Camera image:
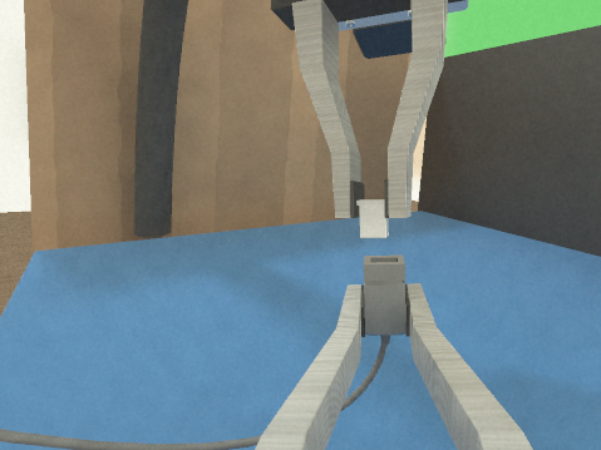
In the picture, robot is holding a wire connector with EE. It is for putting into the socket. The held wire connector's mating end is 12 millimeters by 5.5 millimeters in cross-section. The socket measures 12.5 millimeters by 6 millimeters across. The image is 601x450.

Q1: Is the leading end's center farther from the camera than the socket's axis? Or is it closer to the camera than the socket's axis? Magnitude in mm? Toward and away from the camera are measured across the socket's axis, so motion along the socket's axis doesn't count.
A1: 1.8 mm closer

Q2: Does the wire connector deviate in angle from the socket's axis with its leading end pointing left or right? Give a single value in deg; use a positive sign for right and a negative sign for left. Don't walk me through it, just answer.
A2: 1

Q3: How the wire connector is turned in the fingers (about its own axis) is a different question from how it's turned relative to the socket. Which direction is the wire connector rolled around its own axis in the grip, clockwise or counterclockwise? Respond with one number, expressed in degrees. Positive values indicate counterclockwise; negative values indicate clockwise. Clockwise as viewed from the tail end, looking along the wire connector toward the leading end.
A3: 2

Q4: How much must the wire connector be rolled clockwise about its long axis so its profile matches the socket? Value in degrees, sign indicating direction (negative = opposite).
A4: -12

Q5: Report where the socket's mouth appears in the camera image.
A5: [383, 259]

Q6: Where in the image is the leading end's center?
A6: [374, 237]

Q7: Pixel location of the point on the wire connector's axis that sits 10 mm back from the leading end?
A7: [373, 214]

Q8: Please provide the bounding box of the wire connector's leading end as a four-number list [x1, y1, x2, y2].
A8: [359, 235, 388, 238]

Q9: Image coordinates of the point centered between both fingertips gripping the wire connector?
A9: [374, 217]

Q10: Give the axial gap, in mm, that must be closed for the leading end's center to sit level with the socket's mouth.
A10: 11.1 mm

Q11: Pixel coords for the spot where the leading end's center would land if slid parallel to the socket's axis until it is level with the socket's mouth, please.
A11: [375, 261]
